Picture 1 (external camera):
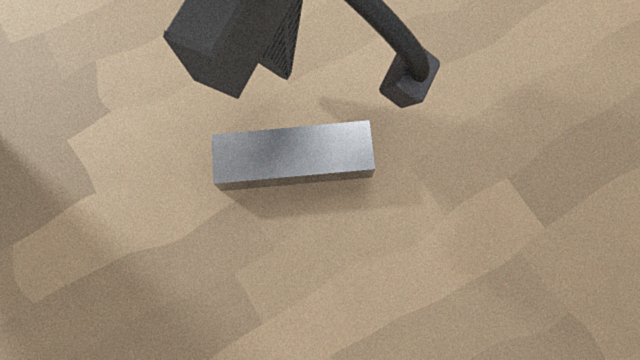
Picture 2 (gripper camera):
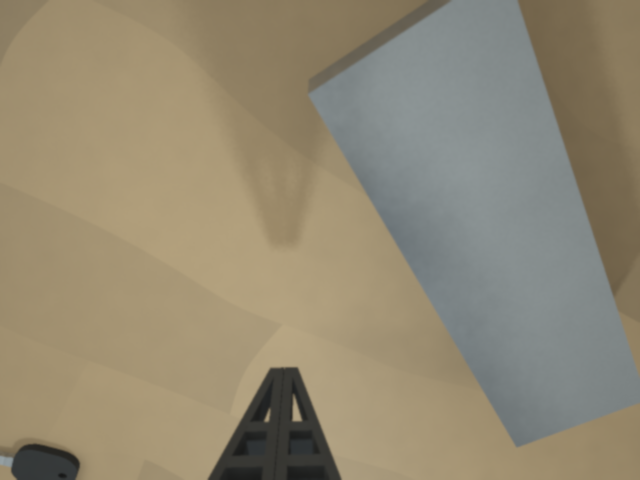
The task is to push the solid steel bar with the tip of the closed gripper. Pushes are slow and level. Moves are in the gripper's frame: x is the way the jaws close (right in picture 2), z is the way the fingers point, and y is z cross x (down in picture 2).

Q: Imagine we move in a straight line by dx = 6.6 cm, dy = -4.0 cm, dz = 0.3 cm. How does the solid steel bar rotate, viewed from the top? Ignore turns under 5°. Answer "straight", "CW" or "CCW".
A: straight
